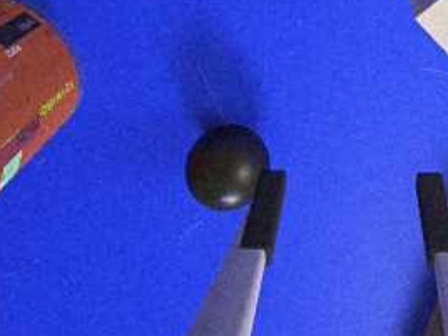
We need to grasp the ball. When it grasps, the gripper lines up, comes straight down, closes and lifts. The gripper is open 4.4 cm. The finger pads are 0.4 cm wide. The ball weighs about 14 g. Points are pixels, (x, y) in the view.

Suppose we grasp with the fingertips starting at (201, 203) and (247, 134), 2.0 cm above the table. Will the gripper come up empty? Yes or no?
No
